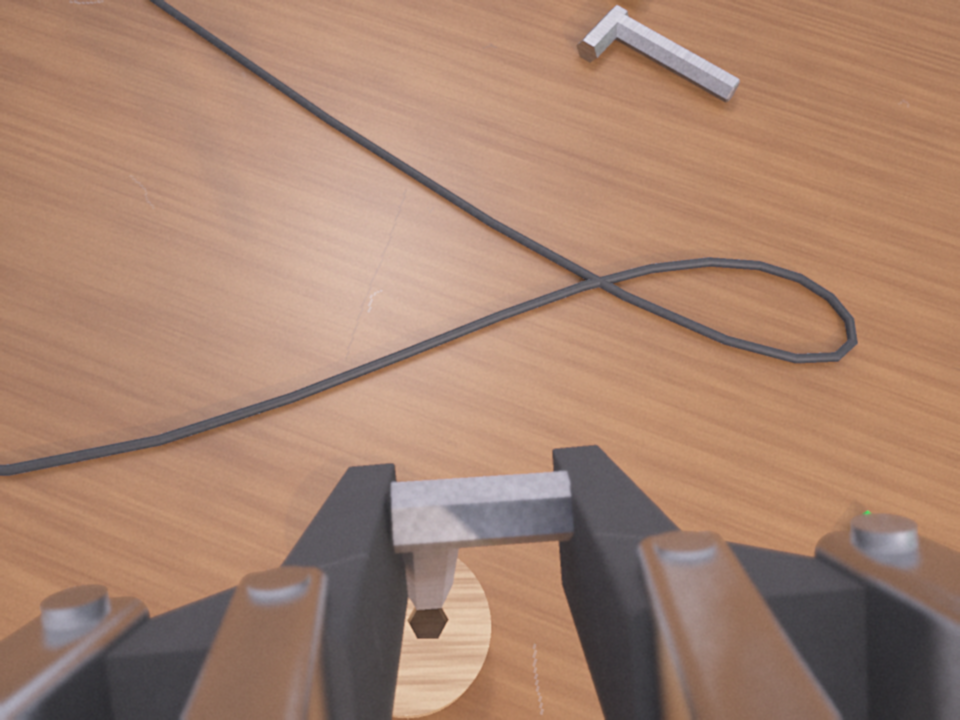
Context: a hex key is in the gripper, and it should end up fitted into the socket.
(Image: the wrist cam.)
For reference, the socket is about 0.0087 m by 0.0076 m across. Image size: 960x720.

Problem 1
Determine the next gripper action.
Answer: Twist the hex key 4° clockwise, as seen from its back end. Shift the hex key 1.1 mm toward the top of the picture. Then push it straight in.
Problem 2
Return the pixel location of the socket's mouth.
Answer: (427, 619)
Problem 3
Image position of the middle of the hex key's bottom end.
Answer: (428, 587)
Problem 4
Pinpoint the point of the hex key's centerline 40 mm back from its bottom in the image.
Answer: (429, 525)
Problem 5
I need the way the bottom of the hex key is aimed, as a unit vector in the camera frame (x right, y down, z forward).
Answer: [-0.06, 0.43, 0.90]
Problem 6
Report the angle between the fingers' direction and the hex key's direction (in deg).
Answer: 33°
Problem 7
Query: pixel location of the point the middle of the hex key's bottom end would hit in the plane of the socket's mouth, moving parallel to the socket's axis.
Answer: (426, 625)
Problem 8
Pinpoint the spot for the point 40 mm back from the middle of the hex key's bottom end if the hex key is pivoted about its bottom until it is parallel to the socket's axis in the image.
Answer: (429, 525)
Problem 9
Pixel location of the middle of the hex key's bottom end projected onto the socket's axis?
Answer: (429, 580)
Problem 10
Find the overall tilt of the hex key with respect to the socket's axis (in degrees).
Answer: 0°
